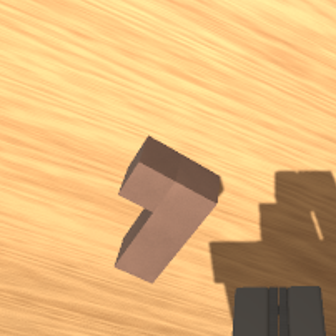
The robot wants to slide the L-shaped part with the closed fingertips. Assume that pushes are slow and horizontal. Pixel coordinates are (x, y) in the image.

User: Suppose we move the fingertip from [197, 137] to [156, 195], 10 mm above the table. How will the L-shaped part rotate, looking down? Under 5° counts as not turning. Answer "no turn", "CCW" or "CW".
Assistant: CCW
